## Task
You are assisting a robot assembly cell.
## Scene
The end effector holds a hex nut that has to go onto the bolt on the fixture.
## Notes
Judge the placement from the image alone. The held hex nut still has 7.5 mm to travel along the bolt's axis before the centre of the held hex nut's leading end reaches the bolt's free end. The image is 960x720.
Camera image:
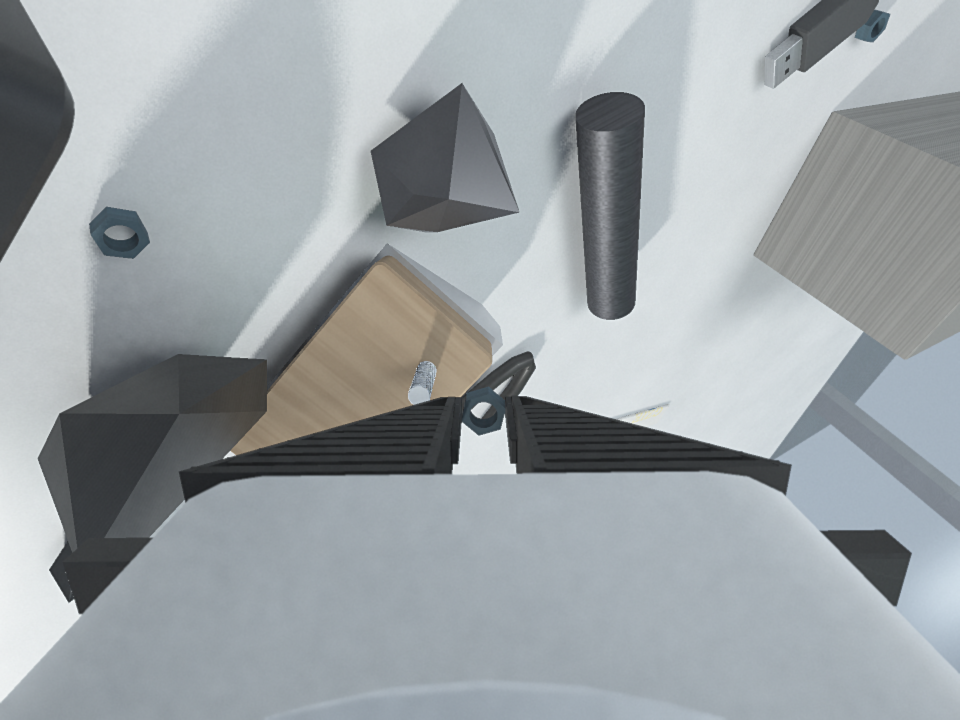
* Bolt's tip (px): (419, 396)
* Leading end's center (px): (483, 406)
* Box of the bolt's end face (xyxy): [407, 385, 430, 406]
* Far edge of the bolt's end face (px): (417, 406)
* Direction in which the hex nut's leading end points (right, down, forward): [0.01, -0.33, 0.94]
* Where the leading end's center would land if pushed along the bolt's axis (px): (483, 395)
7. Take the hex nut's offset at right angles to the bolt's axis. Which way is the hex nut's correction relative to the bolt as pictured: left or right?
Left
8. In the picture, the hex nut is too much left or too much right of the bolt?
Too much right
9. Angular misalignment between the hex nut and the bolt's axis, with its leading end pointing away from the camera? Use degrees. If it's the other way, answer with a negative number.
-1
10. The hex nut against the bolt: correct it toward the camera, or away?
away
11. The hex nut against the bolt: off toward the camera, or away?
toward the camera
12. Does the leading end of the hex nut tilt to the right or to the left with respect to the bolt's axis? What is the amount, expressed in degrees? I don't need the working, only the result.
0°
